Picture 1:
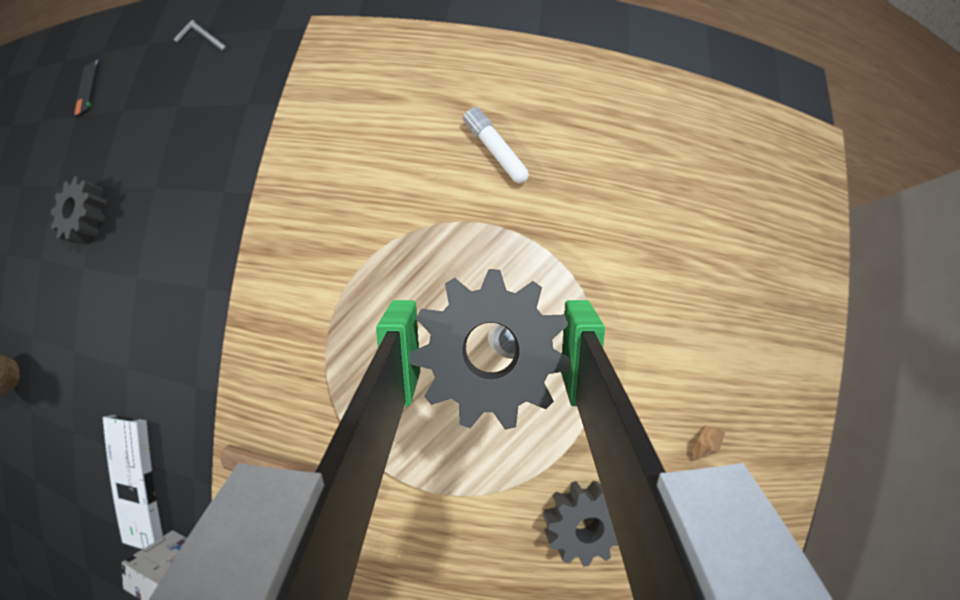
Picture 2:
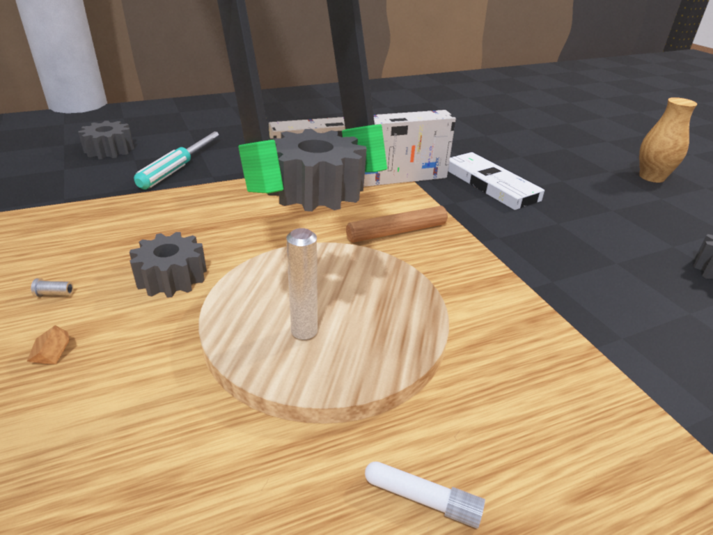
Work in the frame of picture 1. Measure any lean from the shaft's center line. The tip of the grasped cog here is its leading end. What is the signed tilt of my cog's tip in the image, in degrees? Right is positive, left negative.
2.0°
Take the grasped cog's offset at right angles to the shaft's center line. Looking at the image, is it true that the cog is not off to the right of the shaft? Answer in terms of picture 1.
Yes
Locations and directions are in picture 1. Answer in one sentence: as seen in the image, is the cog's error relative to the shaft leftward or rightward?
Its error is leftward.
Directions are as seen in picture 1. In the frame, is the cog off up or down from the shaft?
down
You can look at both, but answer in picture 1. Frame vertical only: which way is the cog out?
Toward the bottom
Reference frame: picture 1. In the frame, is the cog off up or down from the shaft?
down
